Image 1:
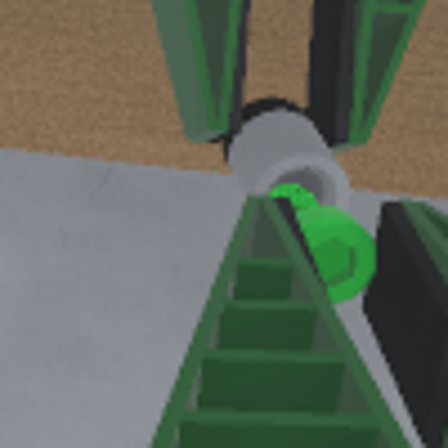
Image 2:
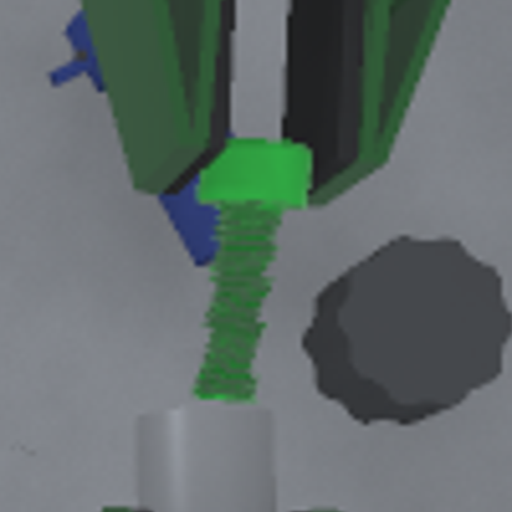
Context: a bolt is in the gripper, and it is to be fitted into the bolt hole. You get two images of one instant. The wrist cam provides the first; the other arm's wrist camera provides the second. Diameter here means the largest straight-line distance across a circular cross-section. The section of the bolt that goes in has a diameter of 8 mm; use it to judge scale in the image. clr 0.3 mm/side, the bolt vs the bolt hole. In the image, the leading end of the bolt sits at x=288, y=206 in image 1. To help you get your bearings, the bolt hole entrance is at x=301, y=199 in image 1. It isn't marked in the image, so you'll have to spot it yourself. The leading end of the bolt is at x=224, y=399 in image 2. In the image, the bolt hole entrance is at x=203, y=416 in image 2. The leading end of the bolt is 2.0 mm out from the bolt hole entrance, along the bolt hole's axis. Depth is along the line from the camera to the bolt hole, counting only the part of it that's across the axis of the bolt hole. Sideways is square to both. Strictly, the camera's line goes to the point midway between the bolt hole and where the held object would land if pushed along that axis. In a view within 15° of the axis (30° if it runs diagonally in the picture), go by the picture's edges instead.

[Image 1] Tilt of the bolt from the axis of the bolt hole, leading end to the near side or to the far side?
far side
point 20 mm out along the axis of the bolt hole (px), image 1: x=337, y=264
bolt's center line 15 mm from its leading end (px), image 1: x=308, y=232
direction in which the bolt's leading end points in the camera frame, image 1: [0.00, -0.27, 0.96]
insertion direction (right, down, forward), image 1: [-0.08, -0.49, 0.87]
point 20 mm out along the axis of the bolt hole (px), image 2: x=199, y=250
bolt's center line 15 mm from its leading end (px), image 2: x=241, y=272
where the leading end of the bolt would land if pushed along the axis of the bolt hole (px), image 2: x=224, y=416
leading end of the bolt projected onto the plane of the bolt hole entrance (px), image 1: x=284, y=200
